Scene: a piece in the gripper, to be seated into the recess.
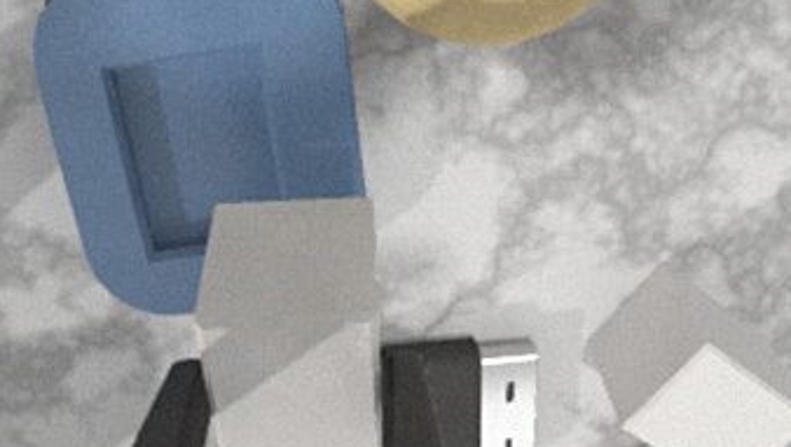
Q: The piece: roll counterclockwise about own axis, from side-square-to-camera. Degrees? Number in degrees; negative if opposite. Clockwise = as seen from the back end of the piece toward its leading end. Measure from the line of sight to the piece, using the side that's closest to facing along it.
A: 7
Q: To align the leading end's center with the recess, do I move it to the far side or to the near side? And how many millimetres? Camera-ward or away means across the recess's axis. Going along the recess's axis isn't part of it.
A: near side, 10.7 mm
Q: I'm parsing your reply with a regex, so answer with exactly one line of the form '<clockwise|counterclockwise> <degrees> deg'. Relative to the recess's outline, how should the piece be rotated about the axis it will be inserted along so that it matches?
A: counterclockwise 4 deg
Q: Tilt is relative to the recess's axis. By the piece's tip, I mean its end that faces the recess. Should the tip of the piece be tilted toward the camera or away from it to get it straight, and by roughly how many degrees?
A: Away from the camera, 5°
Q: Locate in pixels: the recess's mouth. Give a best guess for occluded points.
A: (200, 157)
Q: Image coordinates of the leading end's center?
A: (303, 289)
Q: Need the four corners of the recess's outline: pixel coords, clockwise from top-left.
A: (108, 73), (255, 50), (287, 237), (153, 256)
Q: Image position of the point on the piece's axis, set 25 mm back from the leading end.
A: (296, 406)
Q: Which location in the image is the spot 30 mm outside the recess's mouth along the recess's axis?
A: (184, 255)
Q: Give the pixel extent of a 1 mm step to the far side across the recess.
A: 5.7
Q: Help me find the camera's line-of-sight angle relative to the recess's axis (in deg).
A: 26 deg
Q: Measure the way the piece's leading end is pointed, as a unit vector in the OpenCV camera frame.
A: [-0.06, -0.63, 0.77]
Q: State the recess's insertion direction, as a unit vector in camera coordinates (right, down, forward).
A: [-0.12, -0.57, 0.81]
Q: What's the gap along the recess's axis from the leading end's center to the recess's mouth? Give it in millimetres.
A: 20.0 mm
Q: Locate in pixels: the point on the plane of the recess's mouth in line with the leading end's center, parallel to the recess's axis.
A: (301, 223)
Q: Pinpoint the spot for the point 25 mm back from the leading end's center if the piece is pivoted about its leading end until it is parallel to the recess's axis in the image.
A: (306, 395)
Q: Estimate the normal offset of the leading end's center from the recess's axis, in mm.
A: 20.2 mm
